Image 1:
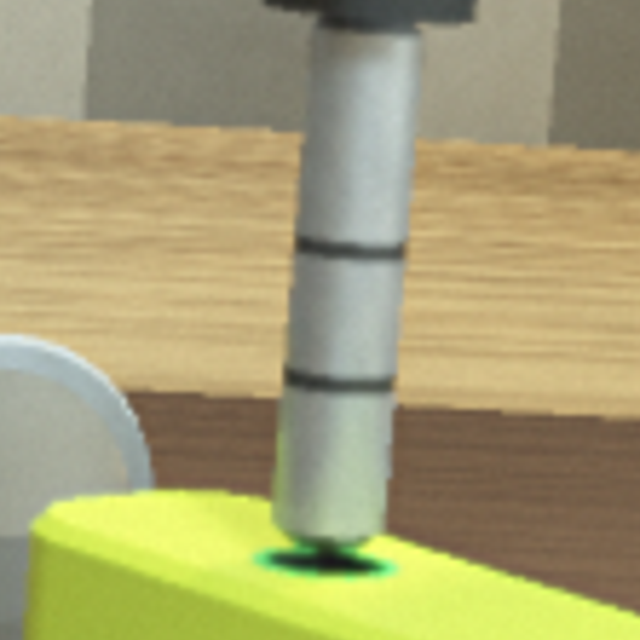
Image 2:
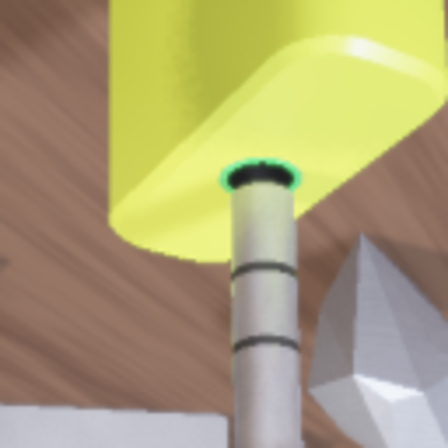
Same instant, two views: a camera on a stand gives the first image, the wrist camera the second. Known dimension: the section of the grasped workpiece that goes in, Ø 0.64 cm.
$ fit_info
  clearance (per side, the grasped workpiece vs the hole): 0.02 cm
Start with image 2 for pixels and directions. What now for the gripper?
It's lined up and straight, so slide it straight in.

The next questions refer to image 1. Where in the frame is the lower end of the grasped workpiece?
[325, 542]

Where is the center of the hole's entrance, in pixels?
[325, 563]

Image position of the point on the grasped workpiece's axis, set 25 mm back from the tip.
[361, 102]

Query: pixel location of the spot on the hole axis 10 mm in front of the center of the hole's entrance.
[339, 389]

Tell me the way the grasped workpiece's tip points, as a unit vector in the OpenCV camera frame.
[-0.09, 0.99, 0.13]

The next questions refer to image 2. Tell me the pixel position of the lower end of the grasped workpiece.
[261, 190]

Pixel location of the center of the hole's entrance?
[260, 178]

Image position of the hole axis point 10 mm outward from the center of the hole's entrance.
[263, 272]

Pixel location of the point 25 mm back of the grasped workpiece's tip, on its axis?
[268, 431]

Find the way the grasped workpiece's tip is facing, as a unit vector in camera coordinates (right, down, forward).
[-0.03, -0.97, 0.22]

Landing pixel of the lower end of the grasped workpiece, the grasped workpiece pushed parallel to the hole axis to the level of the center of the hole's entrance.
[261, 179]

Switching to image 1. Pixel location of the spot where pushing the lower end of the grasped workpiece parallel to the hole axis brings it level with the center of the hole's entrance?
[324, 563]
